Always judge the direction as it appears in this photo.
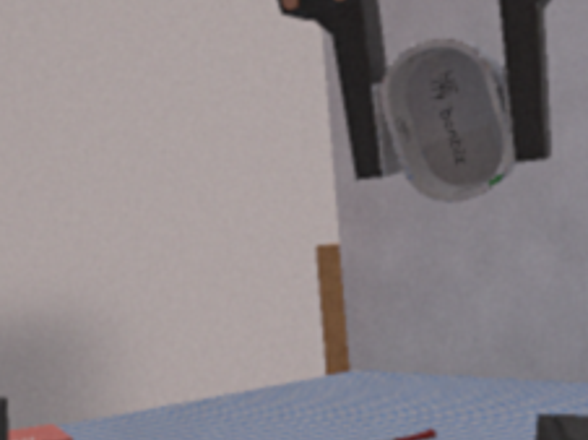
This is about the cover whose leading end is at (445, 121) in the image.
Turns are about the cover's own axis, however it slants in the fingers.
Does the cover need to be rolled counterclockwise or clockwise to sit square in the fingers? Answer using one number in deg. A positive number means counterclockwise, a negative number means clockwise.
-11
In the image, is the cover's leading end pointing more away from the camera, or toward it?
toward
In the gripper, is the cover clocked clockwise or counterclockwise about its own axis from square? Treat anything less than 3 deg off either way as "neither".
counterclockwise
